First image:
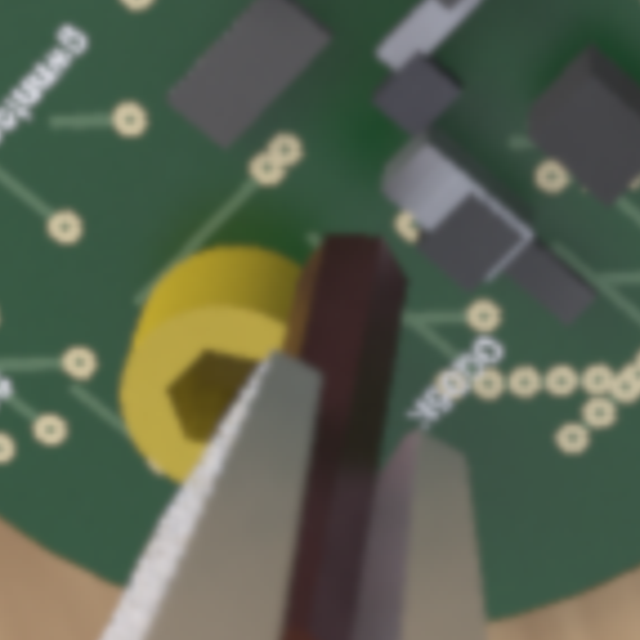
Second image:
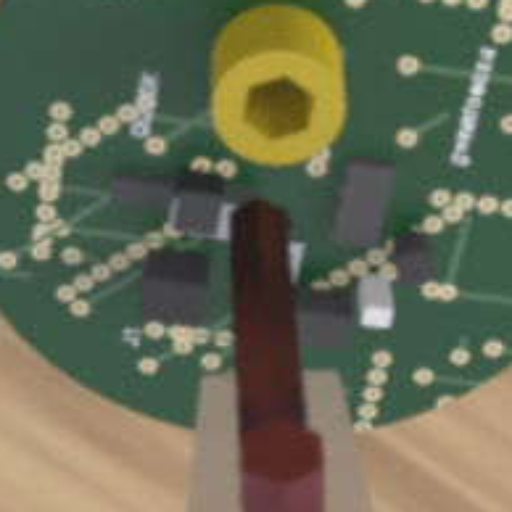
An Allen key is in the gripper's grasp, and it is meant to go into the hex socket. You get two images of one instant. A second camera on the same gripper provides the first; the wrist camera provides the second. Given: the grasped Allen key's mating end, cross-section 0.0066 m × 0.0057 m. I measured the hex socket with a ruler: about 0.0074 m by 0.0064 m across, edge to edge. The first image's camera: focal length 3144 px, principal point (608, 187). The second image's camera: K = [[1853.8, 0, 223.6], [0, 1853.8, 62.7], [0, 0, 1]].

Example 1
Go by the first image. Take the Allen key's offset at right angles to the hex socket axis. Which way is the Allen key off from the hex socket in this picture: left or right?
right
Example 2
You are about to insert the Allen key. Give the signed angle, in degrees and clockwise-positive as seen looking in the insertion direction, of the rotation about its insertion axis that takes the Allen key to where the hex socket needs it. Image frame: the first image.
+11°
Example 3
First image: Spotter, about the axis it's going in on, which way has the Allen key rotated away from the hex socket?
Counterclockwise
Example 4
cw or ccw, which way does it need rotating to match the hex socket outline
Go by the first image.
cw
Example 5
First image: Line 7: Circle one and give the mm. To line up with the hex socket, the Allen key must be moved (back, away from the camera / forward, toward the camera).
Back, away from the camera, 10.6 mm
